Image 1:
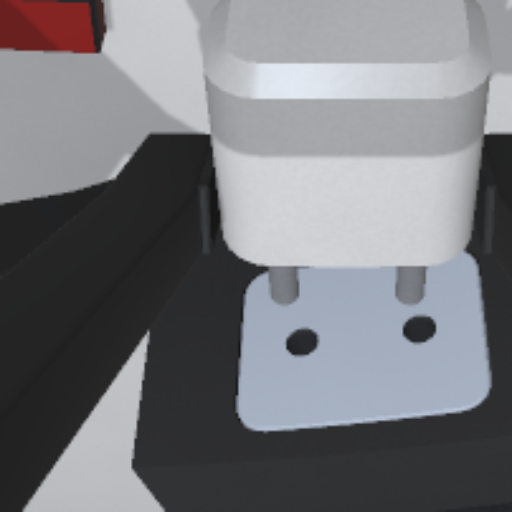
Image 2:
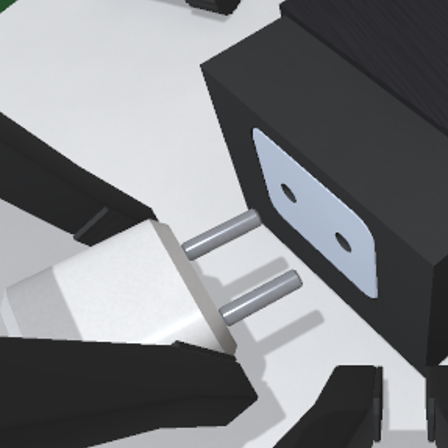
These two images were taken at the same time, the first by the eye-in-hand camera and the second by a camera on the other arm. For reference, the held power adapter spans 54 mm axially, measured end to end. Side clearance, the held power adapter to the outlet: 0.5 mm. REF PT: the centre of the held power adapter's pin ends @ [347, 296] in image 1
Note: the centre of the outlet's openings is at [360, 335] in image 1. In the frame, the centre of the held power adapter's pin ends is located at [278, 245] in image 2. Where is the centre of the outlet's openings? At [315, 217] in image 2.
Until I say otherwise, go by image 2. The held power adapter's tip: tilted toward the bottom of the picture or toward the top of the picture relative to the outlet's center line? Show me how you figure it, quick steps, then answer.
Tip at [278, 245]
30 mm back along its center line: [150, 312]
If it were straight, that would be at [162, 331]
The difference has a component of 22.7 px toward the top of the picture
At about 4.93 px/mm, that's 22.7 / 4.93 = 4.6 mm
Its back end leans asin(4.6 / 30) = 9° that way, so its tip points toward the bottom of the picture
Answer: down

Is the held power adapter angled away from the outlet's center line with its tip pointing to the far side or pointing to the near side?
near side
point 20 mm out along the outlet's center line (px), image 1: [335, 261]
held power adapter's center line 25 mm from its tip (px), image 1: [347, 185]
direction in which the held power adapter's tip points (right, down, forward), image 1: [0.00, 0.80, 0.60]
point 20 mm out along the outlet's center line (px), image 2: [244, 270]
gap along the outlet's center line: 10.8 mm
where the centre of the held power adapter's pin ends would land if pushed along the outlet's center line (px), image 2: [315, 217]
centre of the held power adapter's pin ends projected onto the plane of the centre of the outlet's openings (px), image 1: [360, 334]
